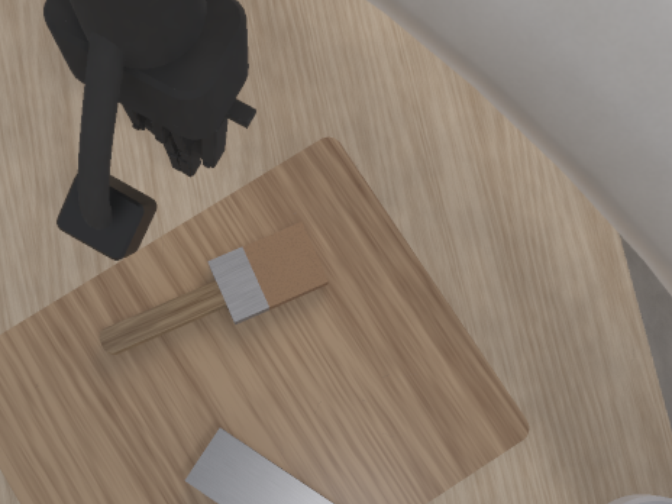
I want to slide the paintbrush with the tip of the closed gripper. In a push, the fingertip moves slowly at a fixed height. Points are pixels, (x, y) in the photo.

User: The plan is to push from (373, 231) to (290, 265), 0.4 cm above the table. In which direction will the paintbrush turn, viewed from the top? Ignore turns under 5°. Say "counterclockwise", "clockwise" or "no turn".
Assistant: no turn
